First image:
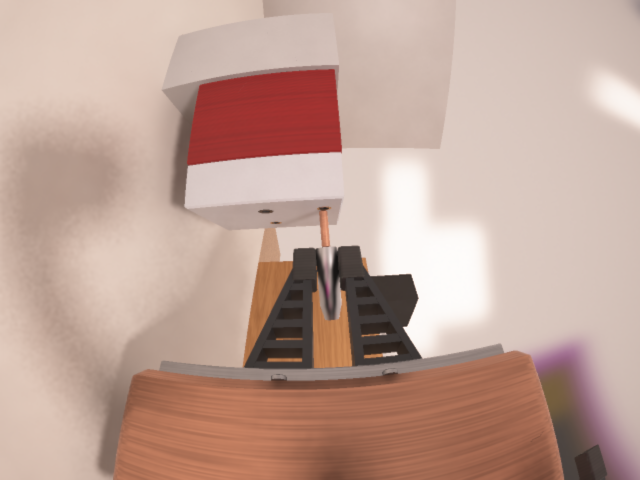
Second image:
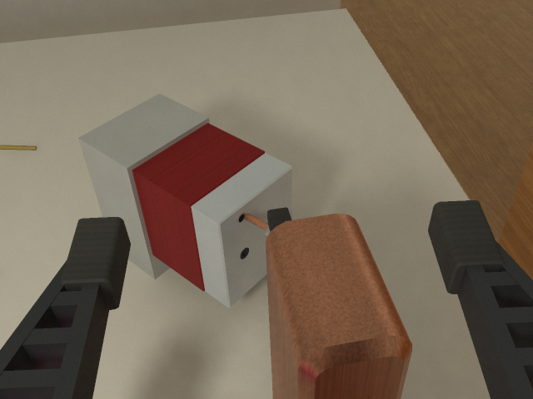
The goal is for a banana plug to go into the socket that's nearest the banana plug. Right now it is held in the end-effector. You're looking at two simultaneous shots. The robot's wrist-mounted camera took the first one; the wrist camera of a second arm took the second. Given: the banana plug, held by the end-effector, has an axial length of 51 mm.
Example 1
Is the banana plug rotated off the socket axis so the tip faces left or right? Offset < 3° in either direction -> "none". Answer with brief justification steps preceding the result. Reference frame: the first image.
Tip at [323, 210]
50 mm back along its center line: [331, 315]
If it were straight, that would be at [328, 316]
The difference has a component of 3.7 px right
At about 2.15 px/mm, that's 3.7 / 2.15 = 1.7 mm
Its tail end leans asin(1.7 / 50) = 2° that way, so its tip points left
=> none
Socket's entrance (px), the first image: [324, 208]
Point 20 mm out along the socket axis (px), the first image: [326, 251]
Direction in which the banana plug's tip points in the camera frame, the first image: [-0.08, -0.99, 0.12]
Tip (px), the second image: [246, 215]
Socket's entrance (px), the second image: [241, 218]
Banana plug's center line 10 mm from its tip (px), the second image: [260, 223]
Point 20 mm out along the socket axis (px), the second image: [269, 235]
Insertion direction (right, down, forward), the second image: [-0.75, -0.41, 0.51]
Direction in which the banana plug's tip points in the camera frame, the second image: [-0.76, -0.38, 0.53]
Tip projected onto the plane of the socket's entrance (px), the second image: [245, 215]
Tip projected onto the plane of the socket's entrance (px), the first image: [323, 210]
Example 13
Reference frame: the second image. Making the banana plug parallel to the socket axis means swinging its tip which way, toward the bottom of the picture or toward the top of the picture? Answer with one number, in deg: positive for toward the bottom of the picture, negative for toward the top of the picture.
-2
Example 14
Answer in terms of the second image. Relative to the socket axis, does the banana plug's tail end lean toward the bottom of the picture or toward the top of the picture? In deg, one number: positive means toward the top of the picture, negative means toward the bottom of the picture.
2
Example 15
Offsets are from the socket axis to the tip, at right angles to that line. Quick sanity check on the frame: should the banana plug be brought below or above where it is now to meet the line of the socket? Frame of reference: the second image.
Below
